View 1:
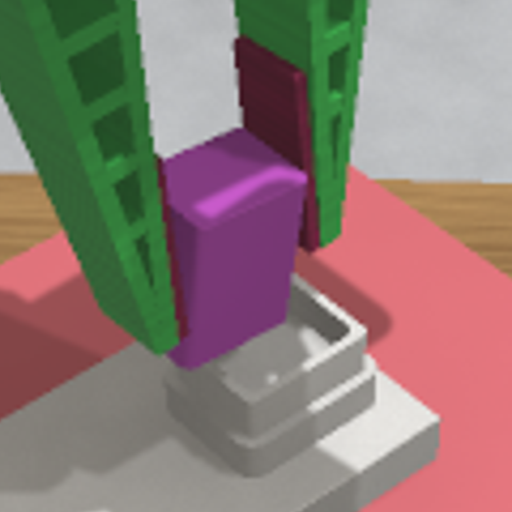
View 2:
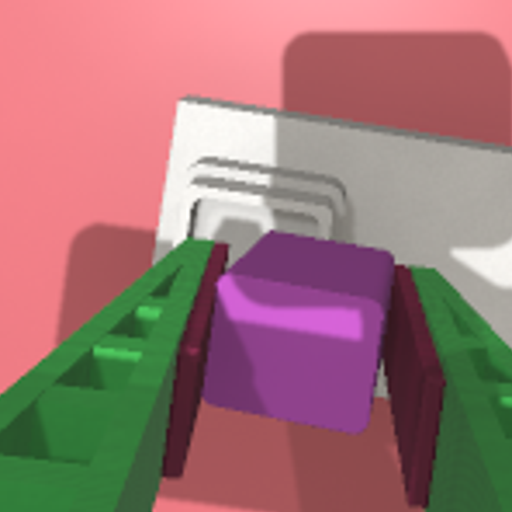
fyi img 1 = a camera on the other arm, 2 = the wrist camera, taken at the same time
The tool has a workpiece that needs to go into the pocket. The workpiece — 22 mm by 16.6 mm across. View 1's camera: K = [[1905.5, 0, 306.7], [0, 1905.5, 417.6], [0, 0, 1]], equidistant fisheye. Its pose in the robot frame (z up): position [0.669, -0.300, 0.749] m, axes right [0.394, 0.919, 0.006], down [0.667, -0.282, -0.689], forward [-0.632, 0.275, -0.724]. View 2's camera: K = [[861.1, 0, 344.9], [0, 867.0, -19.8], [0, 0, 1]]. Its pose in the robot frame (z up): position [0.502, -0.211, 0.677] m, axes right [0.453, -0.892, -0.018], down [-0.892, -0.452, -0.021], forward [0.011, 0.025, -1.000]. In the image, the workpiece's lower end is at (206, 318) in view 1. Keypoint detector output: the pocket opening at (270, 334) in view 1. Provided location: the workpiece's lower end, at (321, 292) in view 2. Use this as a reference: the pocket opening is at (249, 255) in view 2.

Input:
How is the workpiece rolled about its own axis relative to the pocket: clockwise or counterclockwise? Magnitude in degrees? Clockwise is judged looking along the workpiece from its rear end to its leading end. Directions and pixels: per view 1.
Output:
Counterclockwise, 1°

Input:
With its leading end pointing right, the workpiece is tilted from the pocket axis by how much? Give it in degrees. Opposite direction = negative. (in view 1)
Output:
-6

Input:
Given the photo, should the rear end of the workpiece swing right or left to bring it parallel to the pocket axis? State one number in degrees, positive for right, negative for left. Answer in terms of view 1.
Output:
-6

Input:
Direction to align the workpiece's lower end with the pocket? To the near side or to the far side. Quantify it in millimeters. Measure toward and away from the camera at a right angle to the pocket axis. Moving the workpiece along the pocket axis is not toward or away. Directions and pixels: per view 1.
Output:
Far side, 8.3 mm

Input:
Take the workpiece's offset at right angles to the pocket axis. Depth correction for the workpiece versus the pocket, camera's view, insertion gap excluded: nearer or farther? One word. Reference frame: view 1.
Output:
farther
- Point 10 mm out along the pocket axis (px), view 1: (269, 291)
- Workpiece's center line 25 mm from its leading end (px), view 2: (296, 342)
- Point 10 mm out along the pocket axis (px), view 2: (242, 273)
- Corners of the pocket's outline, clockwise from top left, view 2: (193, 195), (322, 216), (306, 316), (177, 295)
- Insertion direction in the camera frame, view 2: [0.02, 0.02, 1.00]
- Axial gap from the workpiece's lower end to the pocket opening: 12.1 mm
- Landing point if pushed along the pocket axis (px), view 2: (325, 268)
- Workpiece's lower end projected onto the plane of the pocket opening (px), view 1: (208, 371)
